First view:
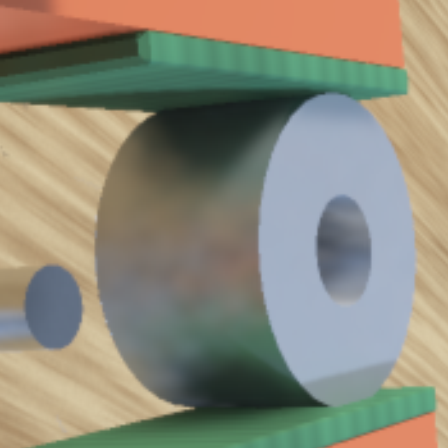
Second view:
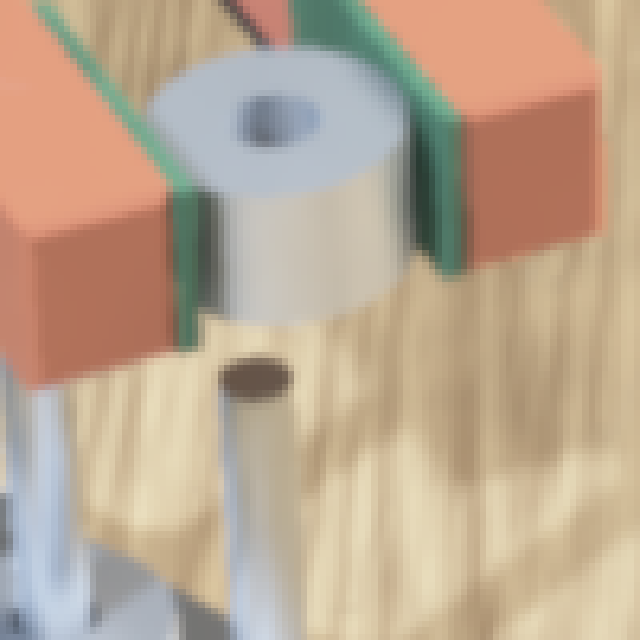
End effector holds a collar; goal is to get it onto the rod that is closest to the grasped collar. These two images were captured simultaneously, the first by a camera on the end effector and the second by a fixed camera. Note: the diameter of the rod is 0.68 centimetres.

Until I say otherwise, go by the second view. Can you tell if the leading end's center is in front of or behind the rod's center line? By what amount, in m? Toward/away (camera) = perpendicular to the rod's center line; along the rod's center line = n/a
Behind, 0.0007 m

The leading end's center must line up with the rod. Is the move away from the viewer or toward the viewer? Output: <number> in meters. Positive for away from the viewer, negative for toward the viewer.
-0.0007

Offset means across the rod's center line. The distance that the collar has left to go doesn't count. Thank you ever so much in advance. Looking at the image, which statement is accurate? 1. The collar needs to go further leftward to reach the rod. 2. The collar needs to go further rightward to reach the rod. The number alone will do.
1
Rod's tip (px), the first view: (54, 307)
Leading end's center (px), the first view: (189, 257)
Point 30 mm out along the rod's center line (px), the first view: (387, 288)
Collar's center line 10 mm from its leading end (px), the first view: (302, 252)
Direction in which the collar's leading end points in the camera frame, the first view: [-0.92, 0.03, 0.40]
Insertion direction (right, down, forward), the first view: [-0.91, 0.05, 0.40]
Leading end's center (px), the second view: (285, 250)
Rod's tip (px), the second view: (255, 379)
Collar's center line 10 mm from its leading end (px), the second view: (277, 155)
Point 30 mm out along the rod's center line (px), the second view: (238, 92)
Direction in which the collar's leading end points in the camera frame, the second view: [0.06, 0.86, 0.51]
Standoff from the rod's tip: 0.0129 m
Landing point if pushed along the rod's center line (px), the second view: (291, 372)
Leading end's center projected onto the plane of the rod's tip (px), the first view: (55, 266)

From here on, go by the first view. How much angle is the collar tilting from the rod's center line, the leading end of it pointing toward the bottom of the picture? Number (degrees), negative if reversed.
-1
